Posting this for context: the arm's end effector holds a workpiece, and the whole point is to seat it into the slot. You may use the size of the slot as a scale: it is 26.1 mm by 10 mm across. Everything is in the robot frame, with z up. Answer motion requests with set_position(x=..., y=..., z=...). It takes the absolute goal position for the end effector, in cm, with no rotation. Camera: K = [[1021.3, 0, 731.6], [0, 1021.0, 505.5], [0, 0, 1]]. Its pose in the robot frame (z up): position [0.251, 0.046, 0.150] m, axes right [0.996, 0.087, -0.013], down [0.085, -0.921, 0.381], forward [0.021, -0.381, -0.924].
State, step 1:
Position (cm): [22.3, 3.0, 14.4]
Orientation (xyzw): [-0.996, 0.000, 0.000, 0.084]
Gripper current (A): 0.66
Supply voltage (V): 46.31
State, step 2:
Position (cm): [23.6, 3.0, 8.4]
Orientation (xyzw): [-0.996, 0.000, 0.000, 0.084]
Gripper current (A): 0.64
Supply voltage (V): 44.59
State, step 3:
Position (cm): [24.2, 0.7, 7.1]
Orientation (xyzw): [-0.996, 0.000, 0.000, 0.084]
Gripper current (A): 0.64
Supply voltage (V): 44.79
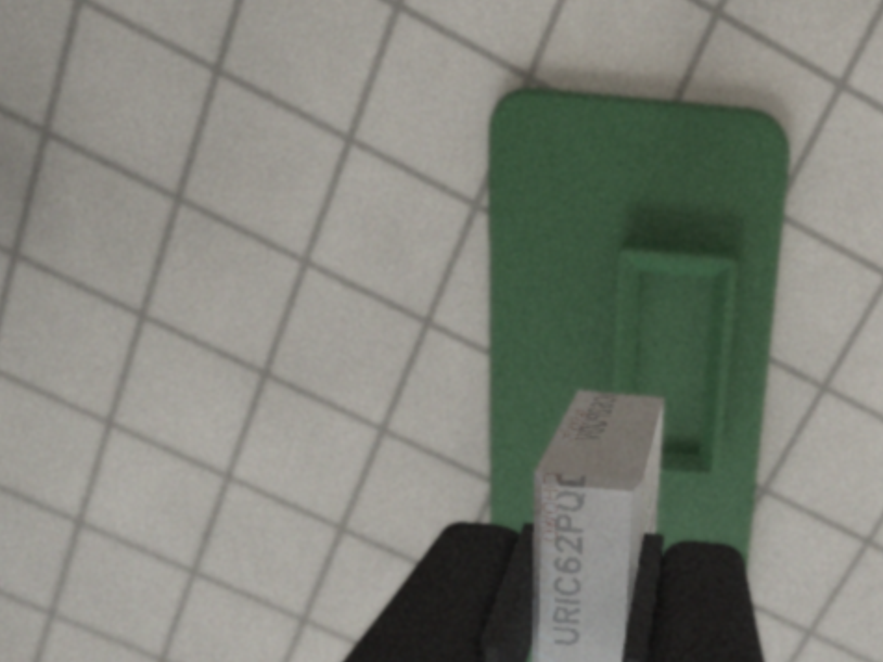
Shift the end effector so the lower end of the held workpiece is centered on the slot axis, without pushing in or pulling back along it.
set_position(x=24.4, y=1.0, z=7.1)
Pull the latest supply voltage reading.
44.79 V
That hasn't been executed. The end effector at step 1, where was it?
[22.3, 3.0, 14.4]
